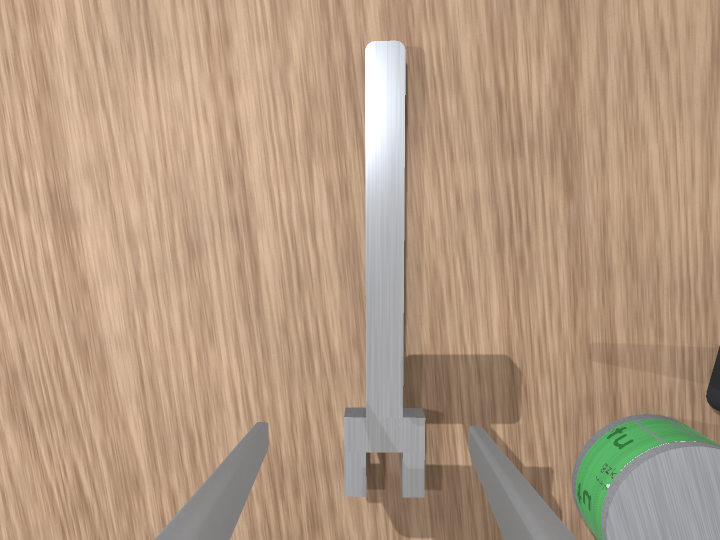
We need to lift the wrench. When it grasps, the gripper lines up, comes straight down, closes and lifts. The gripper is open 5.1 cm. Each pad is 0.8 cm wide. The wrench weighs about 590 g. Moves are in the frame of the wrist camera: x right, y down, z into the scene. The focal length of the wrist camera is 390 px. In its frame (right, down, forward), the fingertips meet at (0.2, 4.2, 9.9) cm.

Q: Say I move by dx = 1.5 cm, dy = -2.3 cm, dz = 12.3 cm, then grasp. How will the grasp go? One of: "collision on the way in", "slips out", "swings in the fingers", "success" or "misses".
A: success
